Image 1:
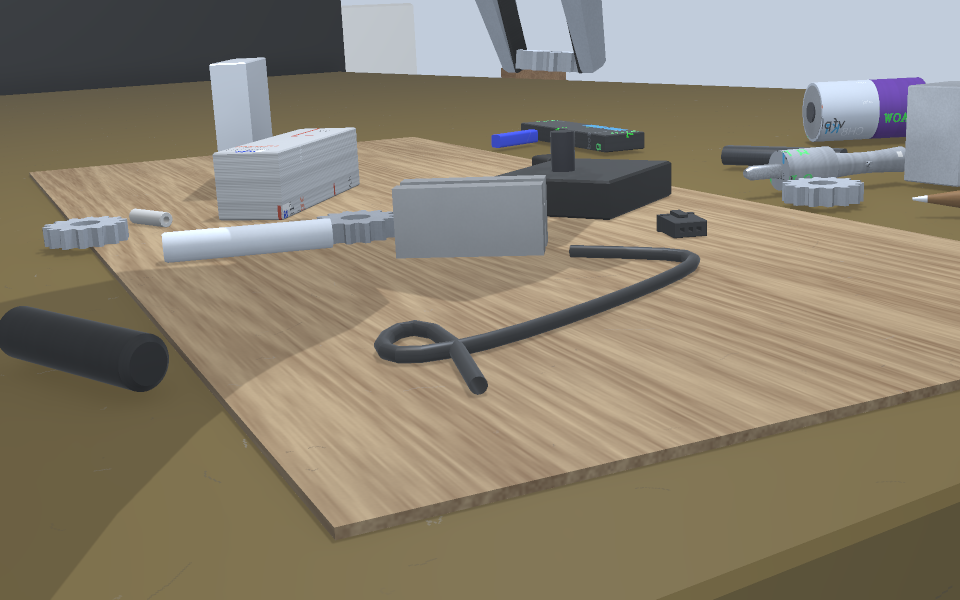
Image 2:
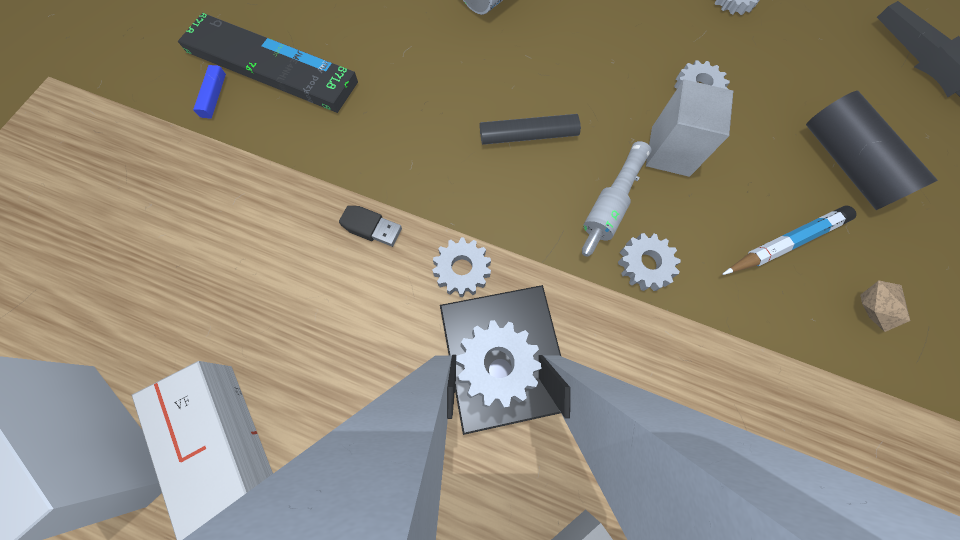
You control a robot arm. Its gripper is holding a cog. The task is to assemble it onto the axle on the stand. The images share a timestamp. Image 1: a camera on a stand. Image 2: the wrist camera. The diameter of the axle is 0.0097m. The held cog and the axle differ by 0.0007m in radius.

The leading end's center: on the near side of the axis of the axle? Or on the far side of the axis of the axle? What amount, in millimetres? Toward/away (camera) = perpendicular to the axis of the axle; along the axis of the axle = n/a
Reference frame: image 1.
2 mm to the far side
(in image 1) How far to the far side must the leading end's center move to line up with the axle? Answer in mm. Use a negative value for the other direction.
-2
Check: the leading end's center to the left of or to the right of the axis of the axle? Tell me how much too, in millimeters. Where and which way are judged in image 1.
2 mm left
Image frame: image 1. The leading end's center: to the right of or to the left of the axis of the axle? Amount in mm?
2 mm left
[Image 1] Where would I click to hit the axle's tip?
(562, 131)
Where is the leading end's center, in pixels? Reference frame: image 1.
(554, 70)
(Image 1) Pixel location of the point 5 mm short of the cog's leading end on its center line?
(555, 57)
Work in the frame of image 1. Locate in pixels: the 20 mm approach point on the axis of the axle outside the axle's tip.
(560, 80)
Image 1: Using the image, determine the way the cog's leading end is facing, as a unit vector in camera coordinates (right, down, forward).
[-0.05, 0.97, 0.23]
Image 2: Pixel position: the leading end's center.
(496, 365)
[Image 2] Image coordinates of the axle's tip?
(500, 370)
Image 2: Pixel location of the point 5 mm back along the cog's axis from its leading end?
(498, 363)
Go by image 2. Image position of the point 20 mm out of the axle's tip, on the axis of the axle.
(504, 366)
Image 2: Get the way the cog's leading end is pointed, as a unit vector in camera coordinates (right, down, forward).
[-0.09, 0.37, 0.92]
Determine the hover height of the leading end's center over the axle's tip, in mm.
24
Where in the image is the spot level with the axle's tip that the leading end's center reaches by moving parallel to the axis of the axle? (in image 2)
(493, 370)
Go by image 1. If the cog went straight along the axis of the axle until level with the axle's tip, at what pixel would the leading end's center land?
(556, 131)
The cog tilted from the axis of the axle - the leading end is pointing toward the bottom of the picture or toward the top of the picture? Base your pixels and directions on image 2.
Down
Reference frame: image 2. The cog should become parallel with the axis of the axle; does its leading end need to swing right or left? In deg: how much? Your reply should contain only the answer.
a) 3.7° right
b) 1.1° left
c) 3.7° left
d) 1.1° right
a
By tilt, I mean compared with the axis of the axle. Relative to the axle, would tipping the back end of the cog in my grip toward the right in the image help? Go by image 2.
No
